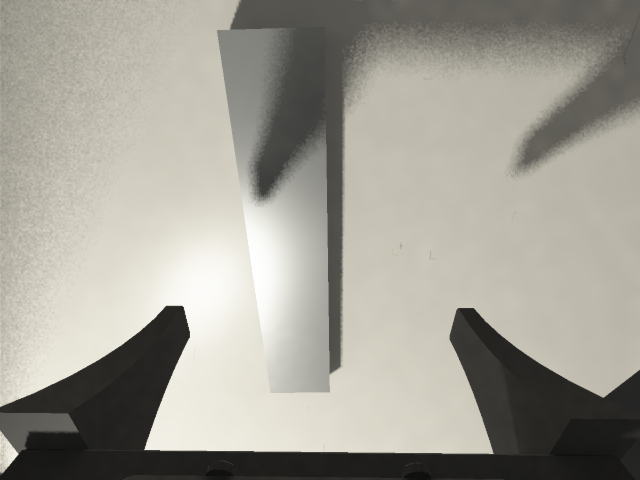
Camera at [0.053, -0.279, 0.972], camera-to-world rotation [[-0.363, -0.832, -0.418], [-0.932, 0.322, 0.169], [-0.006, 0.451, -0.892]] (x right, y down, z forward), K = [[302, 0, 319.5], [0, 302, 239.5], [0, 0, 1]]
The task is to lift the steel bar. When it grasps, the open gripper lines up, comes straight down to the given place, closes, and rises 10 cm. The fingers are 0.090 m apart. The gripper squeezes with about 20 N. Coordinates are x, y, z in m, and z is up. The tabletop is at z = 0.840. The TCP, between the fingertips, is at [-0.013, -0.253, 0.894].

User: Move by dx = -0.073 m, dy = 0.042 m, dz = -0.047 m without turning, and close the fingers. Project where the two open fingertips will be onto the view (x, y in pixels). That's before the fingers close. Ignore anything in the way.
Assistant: [224, 372] and [373, 374]

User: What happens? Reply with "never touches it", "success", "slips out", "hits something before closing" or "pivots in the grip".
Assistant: pivots in the grip

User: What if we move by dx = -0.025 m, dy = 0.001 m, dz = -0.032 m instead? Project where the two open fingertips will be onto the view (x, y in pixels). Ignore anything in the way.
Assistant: [242, 313] and [434, 315]

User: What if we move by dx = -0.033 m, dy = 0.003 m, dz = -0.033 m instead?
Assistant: [246, 323] and [433, 324]

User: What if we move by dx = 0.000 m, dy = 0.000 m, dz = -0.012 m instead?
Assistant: [199, 299] and [439, 301]

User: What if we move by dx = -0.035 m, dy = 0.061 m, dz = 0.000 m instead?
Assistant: [109, 420] and [322, 422]

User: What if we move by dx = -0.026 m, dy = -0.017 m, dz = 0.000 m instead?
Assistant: [267, 359] and [514, 361]

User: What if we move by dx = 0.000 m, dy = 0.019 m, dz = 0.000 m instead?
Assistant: [141, 334] and [399, 337]

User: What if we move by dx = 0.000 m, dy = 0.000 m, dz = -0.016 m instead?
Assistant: [204, 291] and [436, 293]
